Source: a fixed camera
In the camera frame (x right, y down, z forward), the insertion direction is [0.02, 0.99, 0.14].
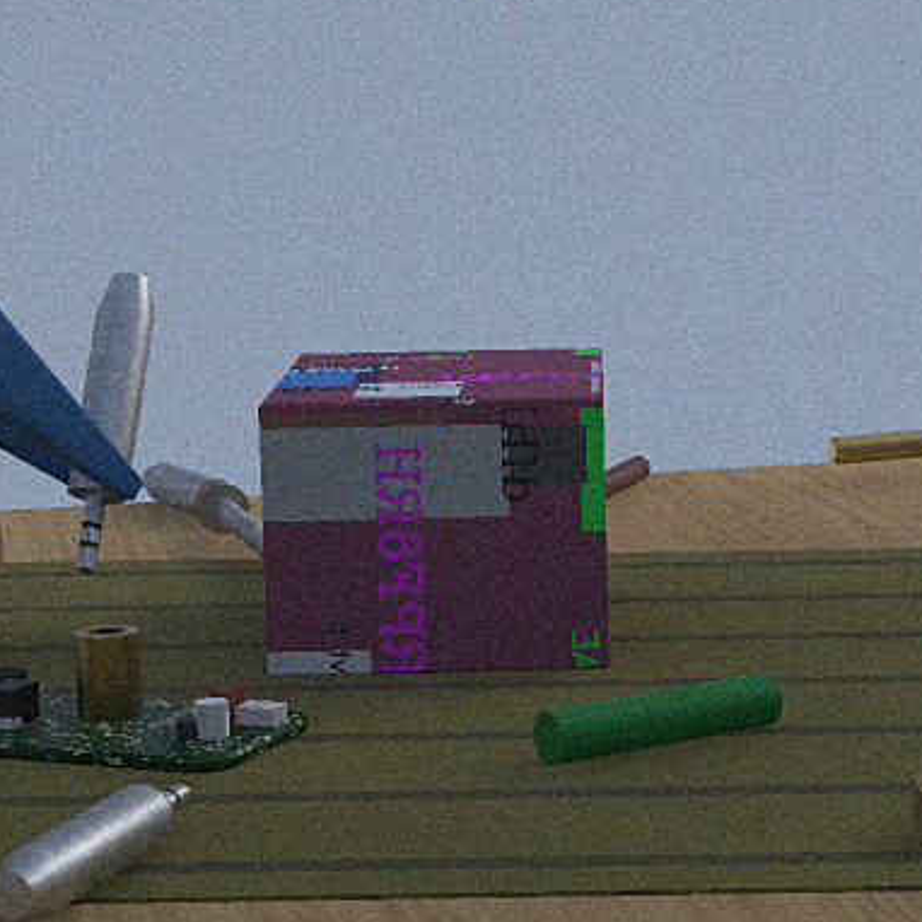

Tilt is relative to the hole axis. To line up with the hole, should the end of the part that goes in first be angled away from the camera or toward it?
away

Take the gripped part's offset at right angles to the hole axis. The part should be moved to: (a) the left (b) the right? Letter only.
b

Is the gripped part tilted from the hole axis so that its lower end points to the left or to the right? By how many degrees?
Left, 11°

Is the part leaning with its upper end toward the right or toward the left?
Its upper end is leaning toward the right.
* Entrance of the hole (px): (106, 631)
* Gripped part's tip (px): (84, 572)
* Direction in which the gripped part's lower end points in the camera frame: [-0.09, 0.95, -0.30]
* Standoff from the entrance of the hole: 10.4 mm
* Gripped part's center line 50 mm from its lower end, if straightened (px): (71, 287)
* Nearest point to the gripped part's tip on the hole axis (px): (103, 572)
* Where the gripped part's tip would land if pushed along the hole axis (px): (87, 630)
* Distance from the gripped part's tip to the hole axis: 3.6 mm
